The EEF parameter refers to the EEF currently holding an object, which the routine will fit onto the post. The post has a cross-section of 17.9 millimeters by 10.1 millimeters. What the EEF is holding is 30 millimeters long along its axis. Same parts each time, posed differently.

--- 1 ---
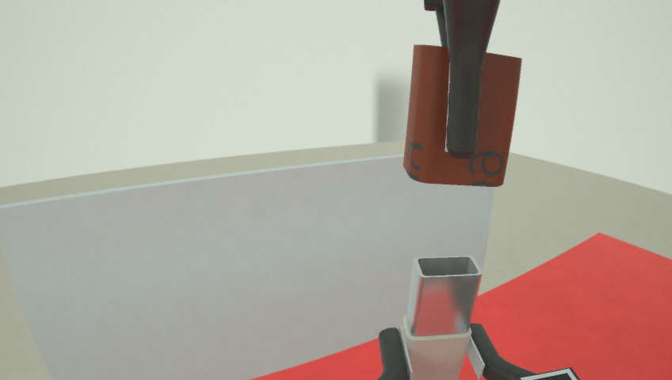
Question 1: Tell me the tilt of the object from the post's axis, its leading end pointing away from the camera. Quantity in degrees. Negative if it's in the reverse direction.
-1

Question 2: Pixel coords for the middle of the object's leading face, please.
(452, 174)

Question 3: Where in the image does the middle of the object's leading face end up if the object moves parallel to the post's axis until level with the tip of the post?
(440, 266)

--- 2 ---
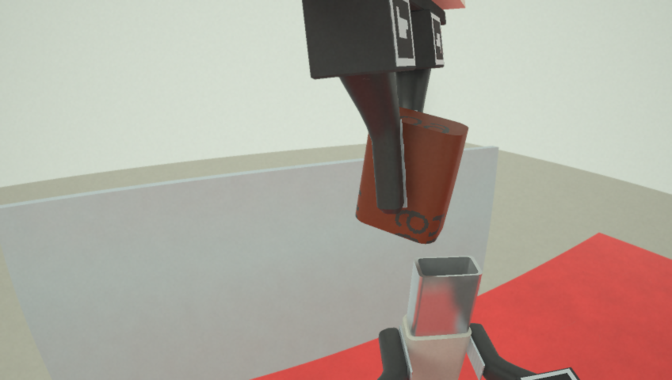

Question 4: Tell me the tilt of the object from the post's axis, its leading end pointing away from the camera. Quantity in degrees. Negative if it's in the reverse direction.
2

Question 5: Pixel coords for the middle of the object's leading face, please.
(399, 221)

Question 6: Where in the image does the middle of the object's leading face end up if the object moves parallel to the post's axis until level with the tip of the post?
(397, 248)
